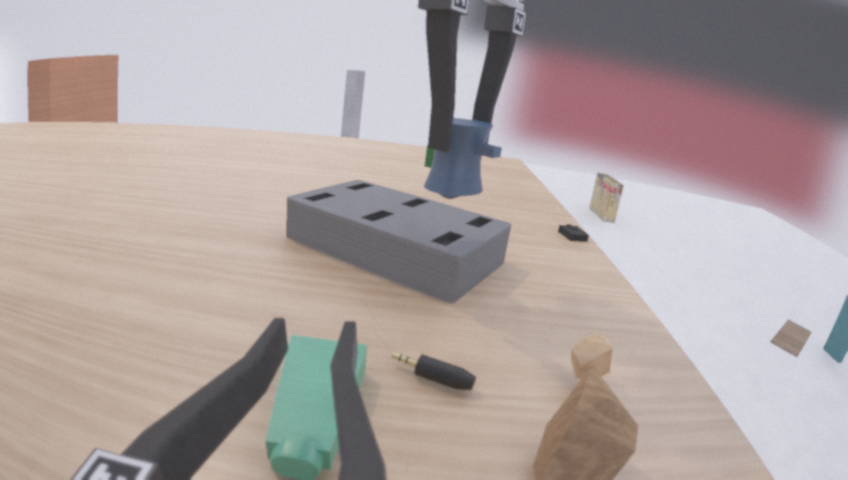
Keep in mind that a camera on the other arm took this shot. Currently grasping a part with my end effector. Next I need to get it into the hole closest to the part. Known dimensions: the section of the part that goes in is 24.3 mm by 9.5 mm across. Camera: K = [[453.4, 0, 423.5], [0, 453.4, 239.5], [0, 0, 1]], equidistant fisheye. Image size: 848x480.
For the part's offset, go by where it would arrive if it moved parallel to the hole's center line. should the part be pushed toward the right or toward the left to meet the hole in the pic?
toward the right

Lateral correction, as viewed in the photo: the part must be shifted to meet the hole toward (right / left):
Right

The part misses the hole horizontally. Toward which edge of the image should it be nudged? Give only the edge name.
right
